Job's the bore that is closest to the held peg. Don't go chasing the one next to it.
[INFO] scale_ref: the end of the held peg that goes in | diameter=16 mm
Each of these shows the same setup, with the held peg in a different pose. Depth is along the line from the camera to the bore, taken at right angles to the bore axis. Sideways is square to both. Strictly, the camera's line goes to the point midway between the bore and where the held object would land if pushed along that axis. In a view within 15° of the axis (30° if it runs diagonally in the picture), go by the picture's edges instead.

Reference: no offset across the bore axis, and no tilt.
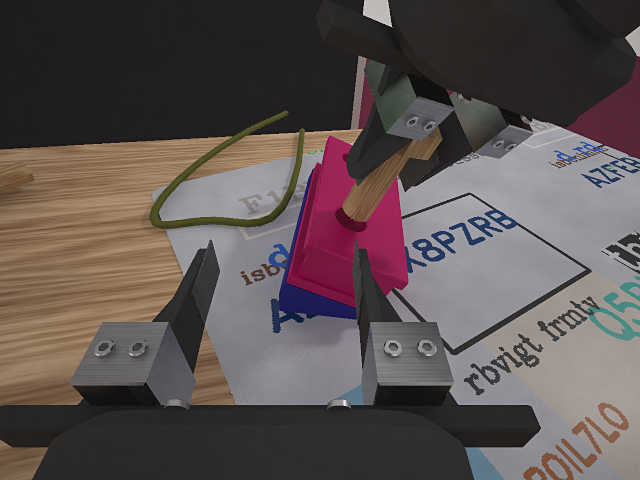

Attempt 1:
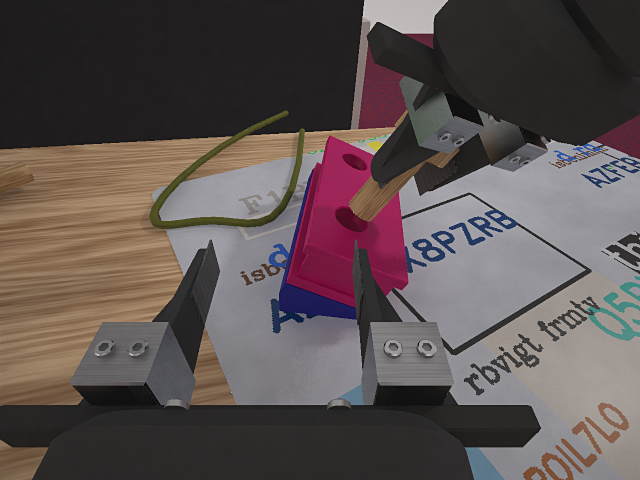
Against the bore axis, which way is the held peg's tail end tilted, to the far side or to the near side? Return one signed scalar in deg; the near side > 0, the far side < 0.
-9

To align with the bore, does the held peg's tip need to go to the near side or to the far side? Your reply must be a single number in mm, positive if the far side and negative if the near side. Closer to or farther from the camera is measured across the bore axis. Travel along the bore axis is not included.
-4.1
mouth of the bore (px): (351, 218)

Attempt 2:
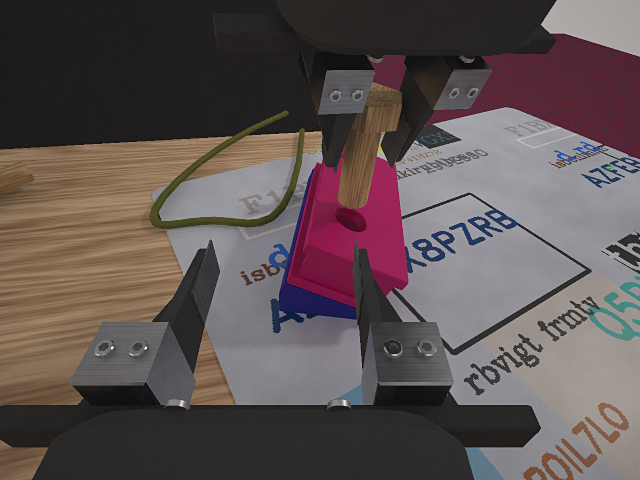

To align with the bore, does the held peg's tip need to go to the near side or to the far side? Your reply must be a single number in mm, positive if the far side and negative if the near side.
-3.0
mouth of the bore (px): (351, 218)

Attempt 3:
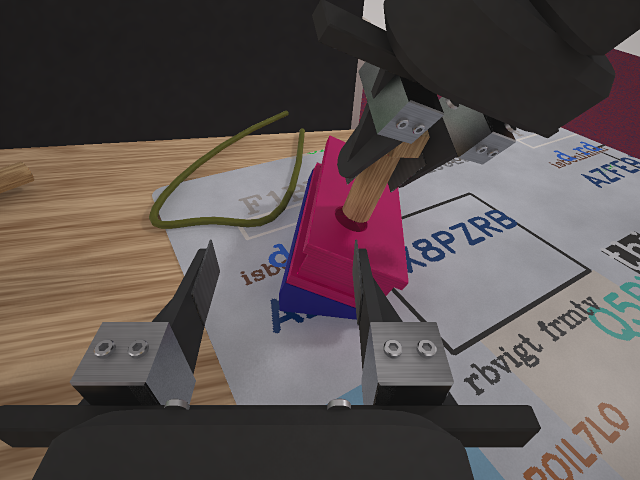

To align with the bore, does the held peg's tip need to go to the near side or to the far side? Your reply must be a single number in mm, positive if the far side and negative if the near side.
-4.8
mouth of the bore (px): (351, 218)
